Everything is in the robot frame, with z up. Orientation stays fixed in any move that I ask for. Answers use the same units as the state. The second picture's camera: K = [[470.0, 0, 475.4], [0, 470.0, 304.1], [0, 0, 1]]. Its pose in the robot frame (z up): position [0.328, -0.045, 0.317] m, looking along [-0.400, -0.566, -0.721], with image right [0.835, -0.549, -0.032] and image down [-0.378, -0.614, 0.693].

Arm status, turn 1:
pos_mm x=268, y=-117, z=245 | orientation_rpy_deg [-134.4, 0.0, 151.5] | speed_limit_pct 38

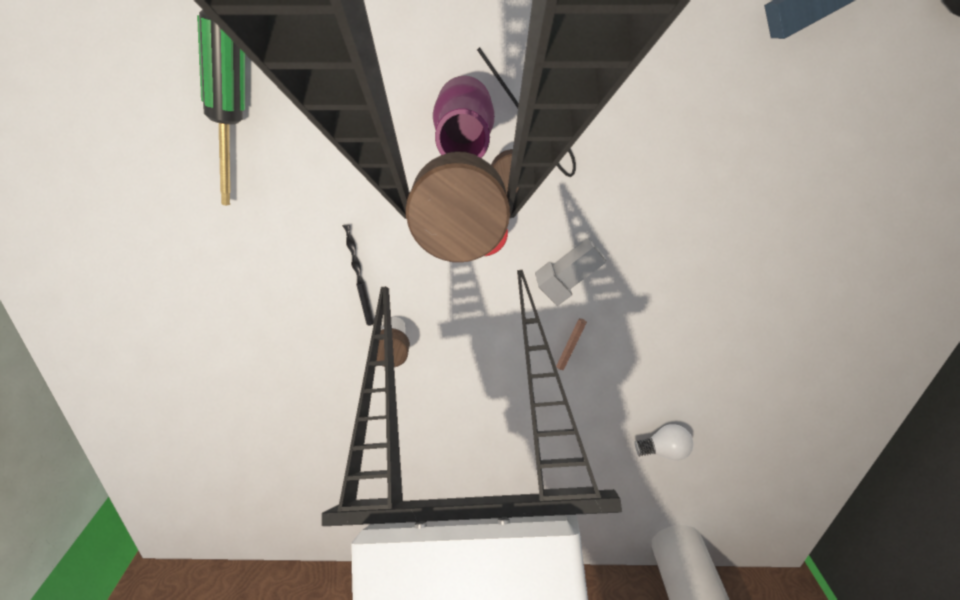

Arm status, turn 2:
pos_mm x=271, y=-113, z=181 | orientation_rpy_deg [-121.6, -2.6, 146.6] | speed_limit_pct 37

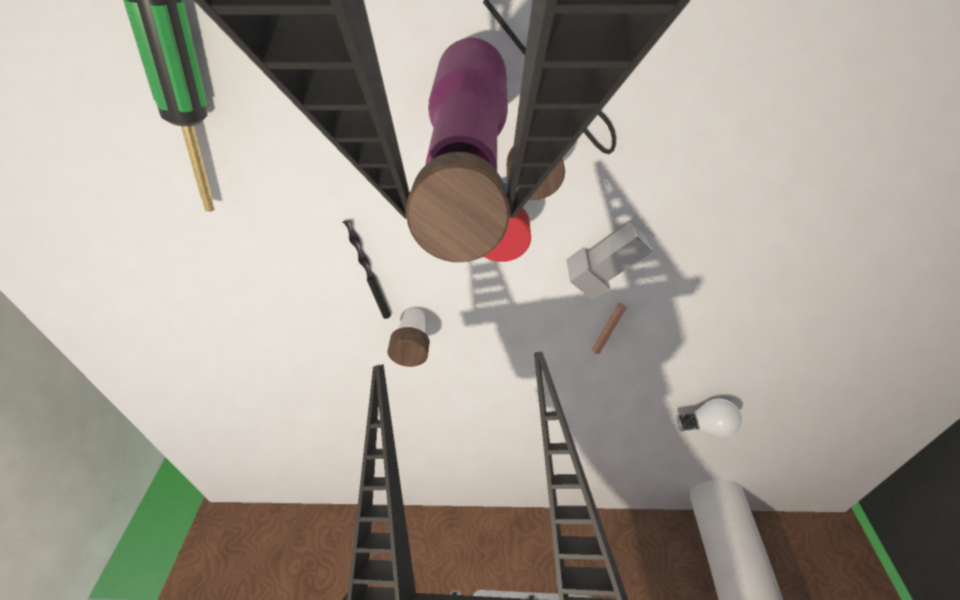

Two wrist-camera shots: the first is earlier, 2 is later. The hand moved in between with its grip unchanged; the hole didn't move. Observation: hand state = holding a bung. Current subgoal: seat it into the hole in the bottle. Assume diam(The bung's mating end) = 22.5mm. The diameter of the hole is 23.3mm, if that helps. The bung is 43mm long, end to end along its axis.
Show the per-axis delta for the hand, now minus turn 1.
x=3, y=4, z=-64

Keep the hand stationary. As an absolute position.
x=271, y=-113, z=181
